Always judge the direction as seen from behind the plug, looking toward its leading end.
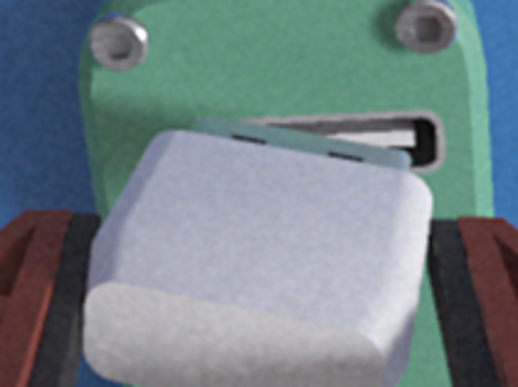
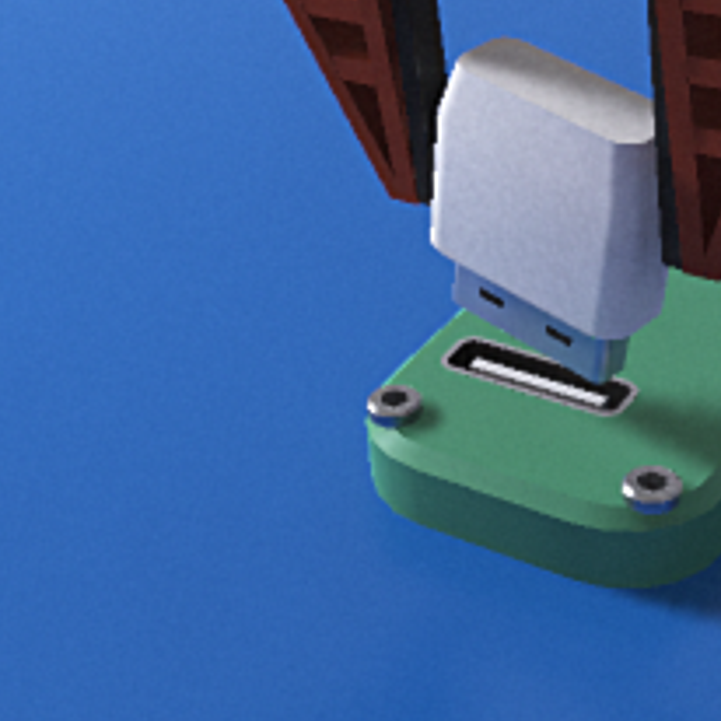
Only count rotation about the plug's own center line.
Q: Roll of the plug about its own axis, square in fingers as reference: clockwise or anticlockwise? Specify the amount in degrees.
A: clockwise, 3.6°
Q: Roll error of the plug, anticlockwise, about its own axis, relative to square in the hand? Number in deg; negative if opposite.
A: -3.6
